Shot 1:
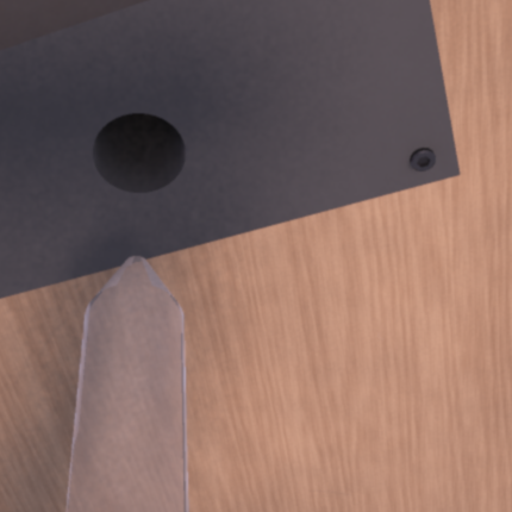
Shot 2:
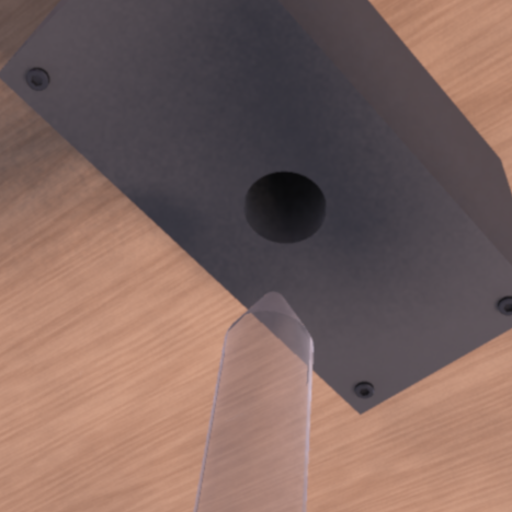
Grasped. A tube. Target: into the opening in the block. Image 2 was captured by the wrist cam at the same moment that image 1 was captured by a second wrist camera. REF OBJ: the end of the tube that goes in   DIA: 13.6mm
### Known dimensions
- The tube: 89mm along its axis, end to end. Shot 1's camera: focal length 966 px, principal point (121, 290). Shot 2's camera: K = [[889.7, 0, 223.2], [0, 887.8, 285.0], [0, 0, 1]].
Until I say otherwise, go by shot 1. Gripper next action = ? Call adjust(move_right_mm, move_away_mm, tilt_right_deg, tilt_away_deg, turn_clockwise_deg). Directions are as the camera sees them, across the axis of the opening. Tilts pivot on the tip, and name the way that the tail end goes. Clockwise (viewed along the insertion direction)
adjust(-0.2, -0.4, 0, 0, 0)
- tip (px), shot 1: (136, 265)
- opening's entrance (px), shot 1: (139, 154)
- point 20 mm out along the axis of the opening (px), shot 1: (136, 224)
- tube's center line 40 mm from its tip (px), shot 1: (128, 484)
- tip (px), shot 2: (273, 300)
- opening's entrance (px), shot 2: (284, 208)
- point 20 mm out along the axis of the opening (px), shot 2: (278, 266)
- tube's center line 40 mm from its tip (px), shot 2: (253, 484)
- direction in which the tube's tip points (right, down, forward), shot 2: [0.11, -0.57, 0.82]
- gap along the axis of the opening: 29.6 mm
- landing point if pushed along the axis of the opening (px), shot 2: (283, 209)
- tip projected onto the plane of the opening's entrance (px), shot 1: (140, 156)
